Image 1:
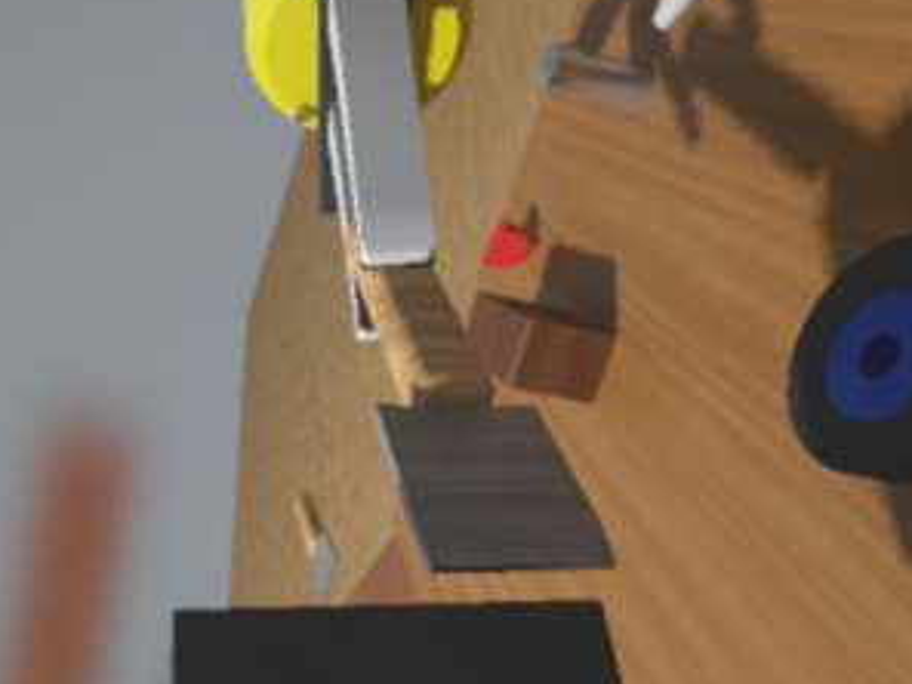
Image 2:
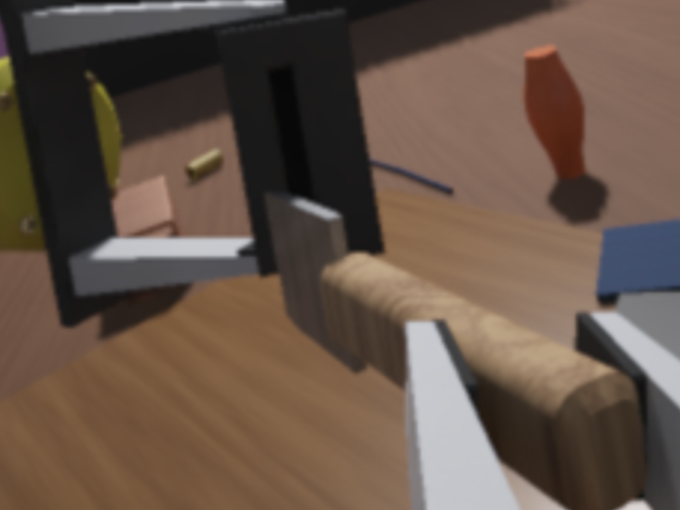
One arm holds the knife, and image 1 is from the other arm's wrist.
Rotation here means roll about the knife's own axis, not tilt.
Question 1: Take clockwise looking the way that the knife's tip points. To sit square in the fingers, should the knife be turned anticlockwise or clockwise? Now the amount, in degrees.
Clockwise, 10°

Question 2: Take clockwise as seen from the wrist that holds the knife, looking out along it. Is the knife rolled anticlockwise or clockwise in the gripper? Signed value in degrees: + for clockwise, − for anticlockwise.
-10

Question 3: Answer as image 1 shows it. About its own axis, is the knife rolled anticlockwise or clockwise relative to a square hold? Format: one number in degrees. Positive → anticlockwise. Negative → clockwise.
-10

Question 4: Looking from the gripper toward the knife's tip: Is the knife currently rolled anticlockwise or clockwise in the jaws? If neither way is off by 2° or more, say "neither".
Anticlockwise
